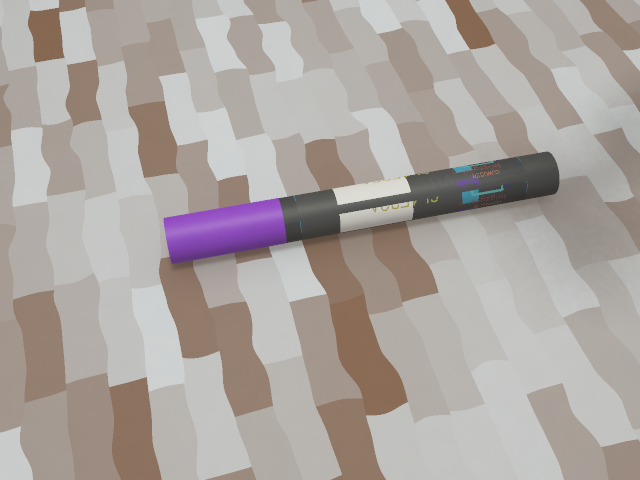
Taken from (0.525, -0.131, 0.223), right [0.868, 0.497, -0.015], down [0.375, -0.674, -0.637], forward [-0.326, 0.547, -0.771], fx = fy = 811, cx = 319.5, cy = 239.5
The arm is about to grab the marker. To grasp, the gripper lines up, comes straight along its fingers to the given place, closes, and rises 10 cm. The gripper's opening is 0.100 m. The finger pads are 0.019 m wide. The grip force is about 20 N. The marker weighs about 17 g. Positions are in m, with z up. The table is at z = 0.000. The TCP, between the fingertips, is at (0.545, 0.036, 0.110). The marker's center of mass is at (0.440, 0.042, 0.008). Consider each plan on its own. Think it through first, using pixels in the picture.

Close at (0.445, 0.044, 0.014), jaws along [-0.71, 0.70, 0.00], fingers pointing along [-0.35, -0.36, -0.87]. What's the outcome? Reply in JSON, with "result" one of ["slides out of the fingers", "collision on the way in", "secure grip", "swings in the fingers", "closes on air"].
Open fingertips: (340, 105) and (430, 310)
Their height above the table: 0.014 m
Way in: clear.
The fingers overlap it by 0.008 m from their tips.
Width at the pads: 0.014 m
Once gripped, the pads press on it about 15° from head-on.
Weight: about 17 g
Center of mass: (363, 206)
The pads can hold that.
Answer: {"result": "secure grip"}

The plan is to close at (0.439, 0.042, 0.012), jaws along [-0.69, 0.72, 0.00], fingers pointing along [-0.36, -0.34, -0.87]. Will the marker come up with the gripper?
Open fingertips: (327, 106) and (405, 311)
Their height above the table: 0.012 m
Way in: clear.
The fingers overlap it by 0.010 m from their tips.
Width at the pads: 0.015 m
Once gripped, the pads press on it head-on.
Weight: about 17 g
Center of mass: (363, 206)
The pads can hold that.
Answer: Yes.

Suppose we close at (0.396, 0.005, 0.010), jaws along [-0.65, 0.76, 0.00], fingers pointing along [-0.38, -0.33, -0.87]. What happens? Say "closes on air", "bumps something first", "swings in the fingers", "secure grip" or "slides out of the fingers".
Open fingertips: (189, 130) and (218, 347)
Their height above the table: 0.010 m
Way in: clear.
The fingers overlap it by 0.013 m from their tips.
Width at the pads: 0.015 m
Once gripped, the pads press on it head-on.
Weight: about 17 g
Center of mass: (363, 206)
The pads can hold that.
Answer: secure grip

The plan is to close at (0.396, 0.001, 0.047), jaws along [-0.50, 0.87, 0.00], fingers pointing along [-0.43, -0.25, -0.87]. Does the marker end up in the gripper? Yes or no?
Open fingertips: (156, 289) and (193, 56)
Their height above the table: 0.047 m
Way in: clear.
Between the pads: nothing. They close 0.030 m short of it.
Answer: No

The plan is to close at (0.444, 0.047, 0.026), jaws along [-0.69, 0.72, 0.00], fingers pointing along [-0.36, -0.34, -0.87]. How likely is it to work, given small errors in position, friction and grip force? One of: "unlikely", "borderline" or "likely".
Open fingertips: (344, 76) and (429, 281)
Their height above the table: 0.026 m
Way in: clear.
Between the pads: nothing. They close 0.006 m short of it.
Answer: unlikely
